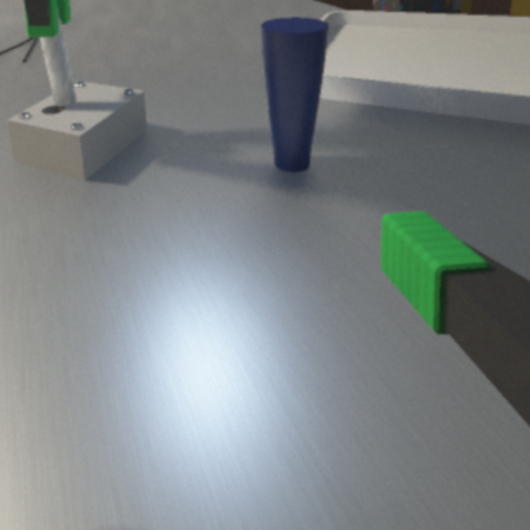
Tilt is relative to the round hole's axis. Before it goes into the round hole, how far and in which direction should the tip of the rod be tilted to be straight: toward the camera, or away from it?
6° away from the camera

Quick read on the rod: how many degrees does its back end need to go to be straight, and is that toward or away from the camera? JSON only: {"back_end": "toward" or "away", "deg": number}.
{"back_end": "toward", "deg": 6}

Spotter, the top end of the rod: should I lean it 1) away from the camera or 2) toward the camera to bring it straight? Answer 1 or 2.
2

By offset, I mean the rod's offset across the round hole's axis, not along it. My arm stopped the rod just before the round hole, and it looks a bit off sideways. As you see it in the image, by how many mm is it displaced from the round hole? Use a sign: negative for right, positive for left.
-6.3 mm

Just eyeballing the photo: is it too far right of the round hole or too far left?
It's too far right.

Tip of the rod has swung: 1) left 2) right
2

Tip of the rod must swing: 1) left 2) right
1

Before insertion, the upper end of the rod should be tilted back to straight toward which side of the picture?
Right
